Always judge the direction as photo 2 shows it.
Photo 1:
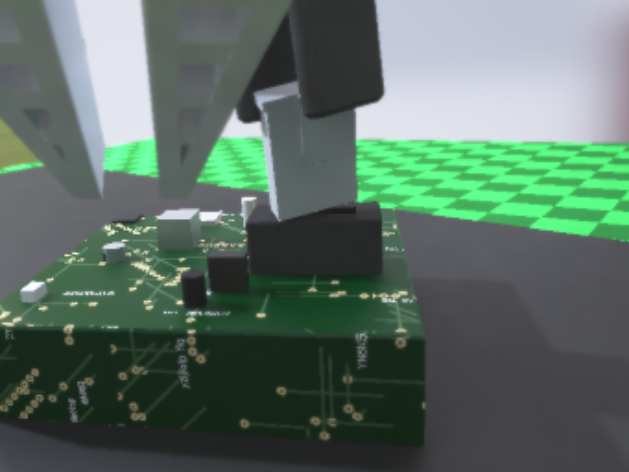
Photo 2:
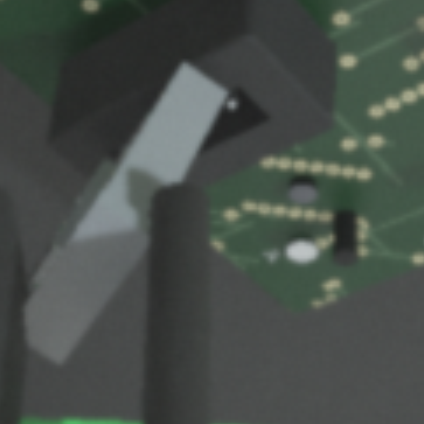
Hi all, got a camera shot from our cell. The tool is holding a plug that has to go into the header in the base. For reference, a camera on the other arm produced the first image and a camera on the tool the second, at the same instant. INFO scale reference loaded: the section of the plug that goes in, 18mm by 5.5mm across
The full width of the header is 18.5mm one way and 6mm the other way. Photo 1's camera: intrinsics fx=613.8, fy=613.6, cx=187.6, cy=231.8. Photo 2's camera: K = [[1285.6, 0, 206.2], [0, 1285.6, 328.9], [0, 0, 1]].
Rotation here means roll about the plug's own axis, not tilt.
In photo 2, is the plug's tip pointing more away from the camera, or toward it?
away
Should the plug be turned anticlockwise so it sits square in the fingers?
yes
